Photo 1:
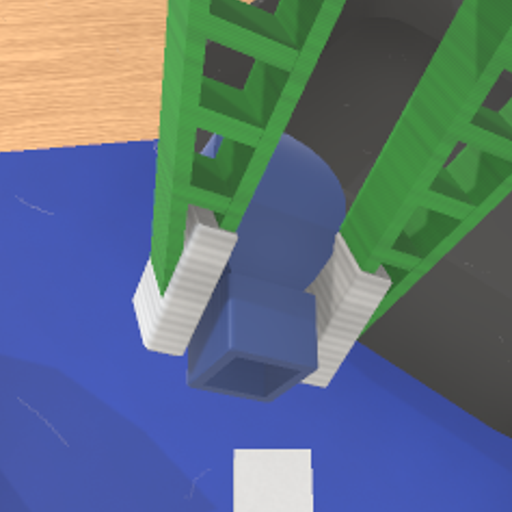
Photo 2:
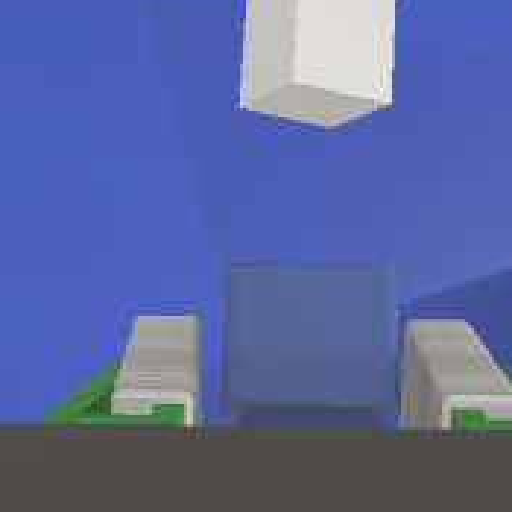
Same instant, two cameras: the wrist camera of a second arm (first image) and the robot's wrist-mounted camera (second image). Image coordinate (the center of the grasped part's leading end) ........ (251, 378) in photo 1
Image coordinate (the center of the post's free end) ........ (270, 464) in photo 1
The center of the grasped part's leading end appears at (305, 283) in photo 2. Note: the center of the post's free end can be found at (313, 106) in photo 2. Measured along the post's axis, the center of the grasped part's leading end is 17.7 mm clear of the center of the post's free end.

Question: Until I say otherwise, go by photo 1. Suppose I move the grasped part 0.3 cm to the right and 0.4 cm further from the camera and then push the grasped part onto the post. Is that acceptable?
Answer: Not yet. That move goes the wrong way. Tilt the grasped part's tail end 6° further from the camera, pivoting on its leading end. Roll it 27° clockwise, as seen from its tail end. Move the grasped part 0.3 cm to the right and 0.4 cm nearer to the camera. Then guide it straight on.
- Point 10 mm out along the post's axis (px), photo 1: (269, 407)
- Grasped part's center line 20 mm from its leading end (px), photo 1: (249, 271)
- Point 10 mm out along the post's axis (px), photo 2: (308, 201)
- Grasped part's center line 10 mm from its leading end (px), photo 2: (305, 379)
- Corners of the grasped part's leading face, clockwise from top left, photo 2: (223, 262), (398, 265), (375, 301), (223, 299)
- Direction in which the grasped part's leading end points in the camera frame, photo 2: [0.01, -0.96, 0.29]
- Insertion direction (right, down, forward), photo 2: [0.07, -0.98, 0.20]
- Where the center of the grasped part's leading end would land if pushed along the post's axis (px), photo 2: (314, 119)
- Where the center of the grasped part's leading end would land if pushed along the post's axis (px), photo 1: (252, 475)

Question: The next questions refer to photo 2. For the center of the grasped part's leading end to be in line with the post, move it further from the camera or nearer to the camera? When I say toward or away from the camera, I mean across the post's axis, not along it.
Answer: Nearer
